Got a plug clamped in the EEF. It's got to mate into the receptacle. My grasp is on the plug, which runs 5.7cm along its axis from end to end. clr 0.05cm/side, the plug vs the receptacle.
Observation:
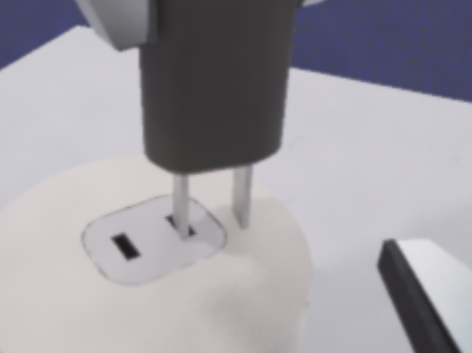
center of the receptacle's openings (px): x=153, y=235
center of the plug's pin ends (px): x=210, y=225
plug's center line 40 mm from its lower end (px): x=215, y=45
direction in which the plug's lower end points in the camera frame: [0.04, 0.83, 0.56]
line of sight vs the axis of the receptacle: 48 degrees
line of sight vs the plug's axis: 49 degrees
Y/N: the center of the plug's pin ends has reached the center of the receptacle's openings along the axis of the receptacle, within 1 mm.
yes
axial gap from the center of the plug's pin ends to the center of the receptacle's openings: 0.2 mm
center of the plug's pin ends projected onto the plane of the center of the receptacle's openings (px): x=210, y=226
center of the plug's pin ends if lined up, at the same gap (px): x=153, y=235
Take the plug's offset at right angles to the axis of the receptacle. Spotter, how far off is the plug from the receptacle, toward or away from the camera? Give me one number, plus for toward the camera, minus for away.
-2.8 mm
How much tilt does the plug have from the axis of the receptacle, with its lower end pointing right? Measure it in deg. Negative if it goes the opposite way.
0
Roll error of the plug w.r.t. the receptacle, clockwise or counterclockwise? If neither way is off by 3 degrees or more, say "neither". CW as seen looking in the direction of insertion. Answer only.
clockwise
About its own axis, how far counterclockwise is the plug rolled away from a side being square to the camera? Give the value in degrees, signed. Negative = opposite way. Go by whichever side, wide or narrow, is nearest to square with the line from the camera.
+19
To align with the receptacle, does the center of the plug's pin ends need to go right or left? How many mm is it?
left, 11.7 mm
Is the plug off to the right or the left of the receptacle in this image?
The right
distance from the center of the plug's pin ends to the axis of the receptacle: 12.0 mm
